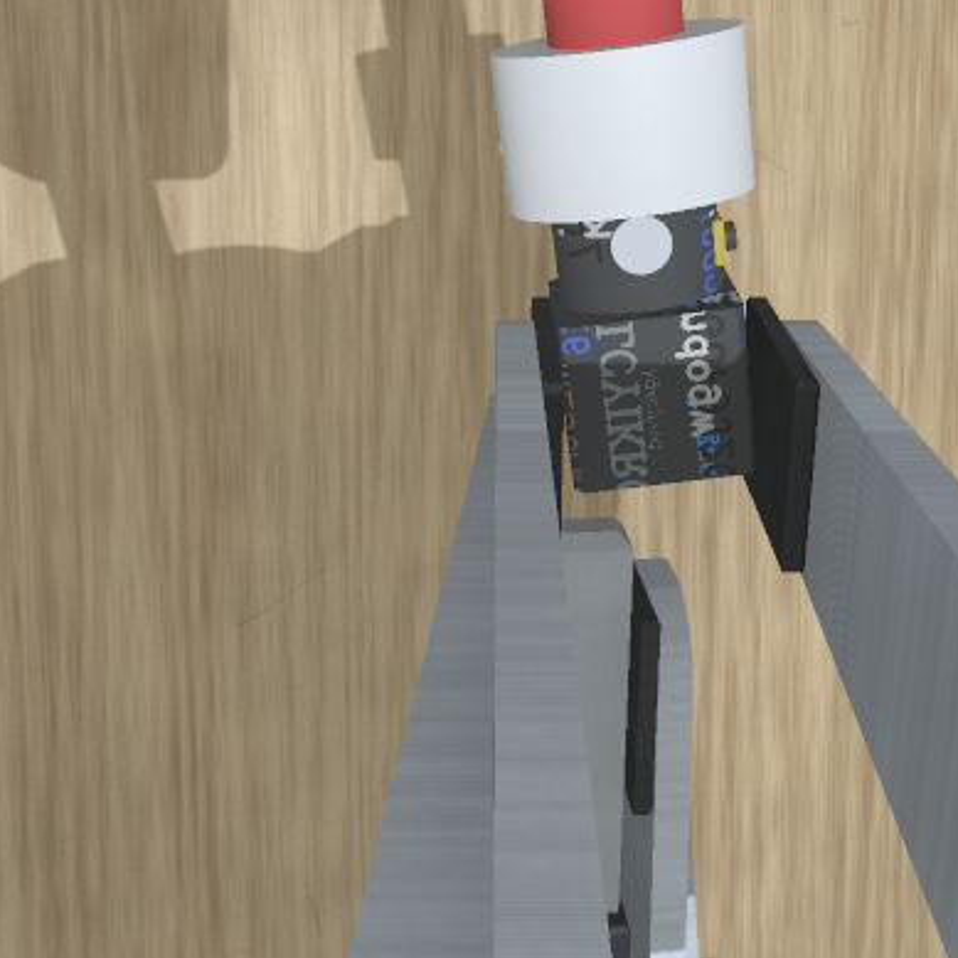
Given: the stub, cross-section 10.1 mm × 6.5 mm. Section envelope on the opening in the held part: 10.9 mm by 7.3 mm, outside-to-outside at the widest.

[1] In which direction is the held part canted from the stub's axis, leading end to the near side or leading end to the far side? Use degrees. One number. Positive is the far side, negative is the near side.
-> 1
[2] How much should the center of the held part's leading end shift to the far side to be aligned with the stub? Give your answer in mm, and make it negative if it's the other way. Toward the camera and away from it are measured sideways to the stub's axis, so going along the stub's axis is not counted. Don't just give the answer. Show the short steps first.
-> Leading end at (657, 451), stub at (584, 525)
Gap along the axis ≈ 7.0 mm
Pushed straight on, it lands at (654, 504)
Its miss has a component of 24.3 px to the far side
Scale that way ≈ 4.07 px/mm
Offset = 24.3 / 4.07 = 6.0 mm
Answer: -6.0
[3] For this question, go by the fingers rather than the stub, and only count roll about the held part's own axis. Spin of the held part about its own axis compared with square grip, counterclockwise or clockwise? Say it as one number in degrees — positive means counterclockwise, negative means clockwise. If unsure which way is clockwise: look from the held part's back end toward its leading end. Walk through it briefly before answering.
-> Across its leading end, its midline runs from (570, 461) to (743, 441)
Square in the fingers, that would run from (570, 461) to (743, 441)
So it's rolled about 0°
Answer: 0
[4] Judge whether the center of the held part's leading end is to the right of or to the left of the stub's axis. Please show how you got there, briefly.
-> Leading end at (657, 451), stub at (584, 525)
Gap along the axis ≈ 7.0 mm
Pushed straight on, it lands at (654, 504)
Its miss has a component of 68.8 px right
Scale that way ≈ 8.56 px/mm
Offset = 68.8 / 8.56 = 8.0 mm
Answer: Right
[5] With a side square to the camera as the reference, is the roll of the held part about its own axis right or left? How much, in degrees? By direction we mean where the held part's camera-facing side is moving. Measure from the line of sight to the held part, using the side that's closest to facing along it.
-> Right, 4 degrees
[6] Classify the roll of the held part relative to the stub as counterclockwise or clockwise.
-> Clockwise
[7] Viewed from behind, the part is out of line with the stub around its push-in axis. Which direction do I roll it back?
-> Counterclockwise
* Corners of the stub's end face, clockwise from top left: (553, 520), (611, 516), (617, 530), (558, 533)
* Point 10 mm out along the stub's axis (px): (587, 446)
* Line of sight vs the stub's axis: 61 degrees
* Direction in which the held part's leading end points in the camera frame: [0.13, 0.94, 0.32]
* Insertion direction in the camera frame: [0.00, 0.95, 0.31]
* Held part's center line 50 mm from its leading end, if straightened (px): (677, 22)
